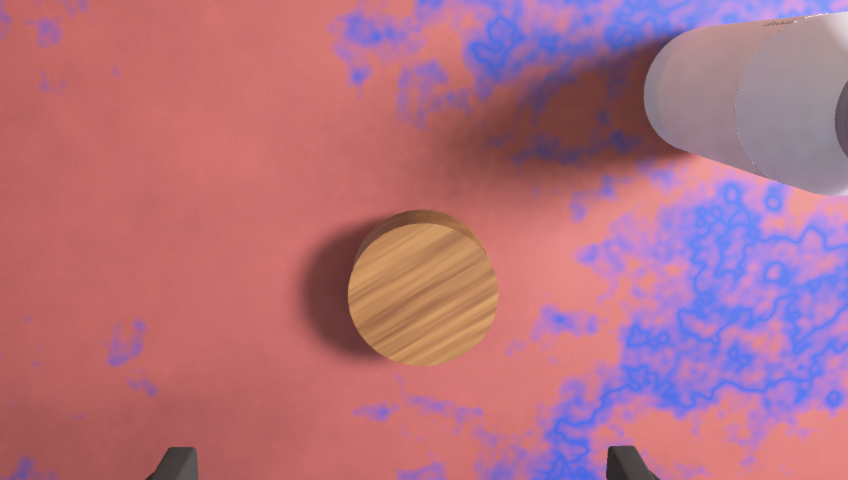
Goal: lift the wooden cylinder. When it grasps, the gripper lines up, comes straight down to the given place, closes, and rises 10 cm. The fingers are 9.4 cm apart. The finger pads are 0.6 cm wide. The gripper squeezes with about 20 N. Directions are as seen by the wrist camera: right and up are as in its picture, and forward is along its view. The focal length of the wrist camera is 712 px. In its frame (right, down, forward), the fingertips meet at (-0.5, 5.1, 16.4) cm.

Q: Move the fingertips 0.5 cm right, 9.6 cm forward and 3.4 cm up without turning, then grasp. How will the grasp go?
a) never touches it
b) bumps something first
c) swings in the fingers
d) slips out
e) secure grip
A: e
